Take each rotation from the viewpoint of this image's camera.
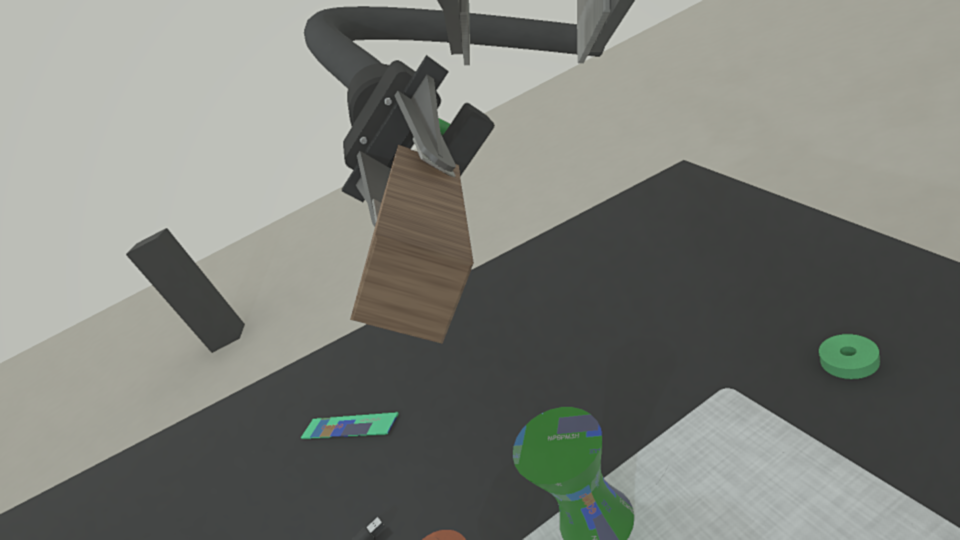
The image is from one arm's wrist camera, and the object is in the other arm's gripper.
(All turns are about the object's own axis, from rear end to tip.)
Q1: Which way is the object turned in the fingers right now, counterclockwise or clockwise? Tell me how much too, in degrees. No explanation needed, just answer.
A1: 16° counterclockwise

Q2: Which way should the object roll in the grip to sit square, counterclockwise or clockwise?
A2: Clockwise
